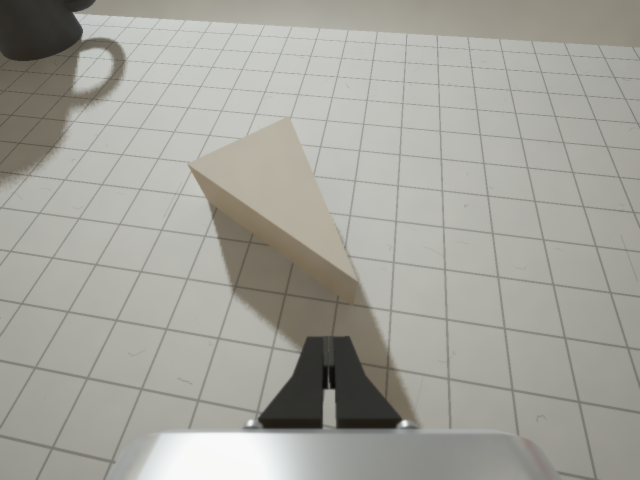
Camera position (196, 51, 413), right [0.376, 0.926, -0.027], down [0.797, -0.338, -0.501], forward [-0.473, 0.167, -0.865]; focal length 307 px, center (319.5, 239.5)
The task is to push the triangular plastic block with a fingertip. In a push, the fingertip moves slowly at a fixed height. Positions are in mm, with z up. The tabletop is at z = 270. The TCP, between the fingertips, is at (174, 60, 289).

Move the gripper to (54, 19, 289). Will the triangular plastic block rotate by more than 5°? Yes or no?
No
